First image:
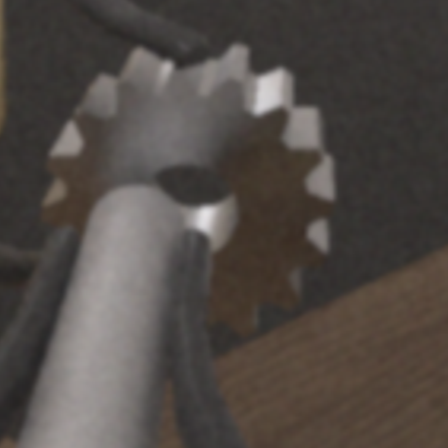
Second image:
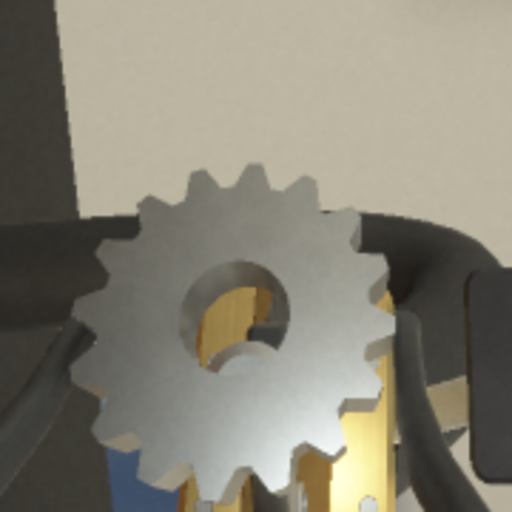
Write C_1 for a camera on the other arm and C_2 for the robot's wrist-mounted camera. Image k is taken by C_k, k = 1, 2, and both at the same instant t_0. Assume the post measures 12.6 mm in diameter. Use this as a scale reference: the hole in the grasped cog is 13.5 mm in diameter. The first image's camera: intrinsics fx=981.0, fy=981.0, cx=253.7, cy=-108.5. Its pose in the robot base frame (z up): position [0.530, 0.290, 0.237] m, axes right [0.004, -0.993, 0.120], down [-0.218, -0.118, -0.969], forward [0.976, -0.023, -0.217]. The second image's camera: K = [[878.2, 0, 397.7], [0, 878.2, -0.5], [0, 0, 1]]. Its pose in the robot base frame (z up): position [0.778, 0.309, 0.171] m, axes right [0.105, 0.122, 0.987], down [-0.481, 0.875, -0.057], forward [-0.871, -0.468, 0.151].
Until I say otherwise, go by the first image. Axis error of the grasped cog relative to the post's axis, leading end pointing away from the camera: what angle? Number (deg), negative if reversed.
-1.2

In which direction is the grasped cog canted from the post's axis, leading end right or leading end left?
Left
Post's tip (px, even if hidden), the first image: [139, 222]
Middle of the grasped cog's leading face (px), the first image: [186, 211]
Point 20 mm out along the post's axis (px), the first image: [154, 153]
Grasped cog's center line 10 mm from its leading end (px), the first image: [194, 177]
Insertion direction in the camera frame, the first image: [0.00, 0.19, -0.98]
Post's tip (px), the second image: [245, 387]
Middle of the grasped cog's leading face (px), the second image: [246, 337]
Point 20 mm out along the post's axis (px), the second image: [231, 371]
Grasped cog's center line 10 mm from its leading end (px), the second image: [238, 322]
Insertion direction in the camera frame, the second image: [-0.07, 0.48, 0.88]
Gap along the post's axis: 3.1 mm
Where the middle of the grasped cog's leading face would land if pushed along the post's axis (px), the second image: [248, 340]
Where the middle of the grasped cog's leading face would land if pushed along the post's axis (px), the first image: [185, 223]
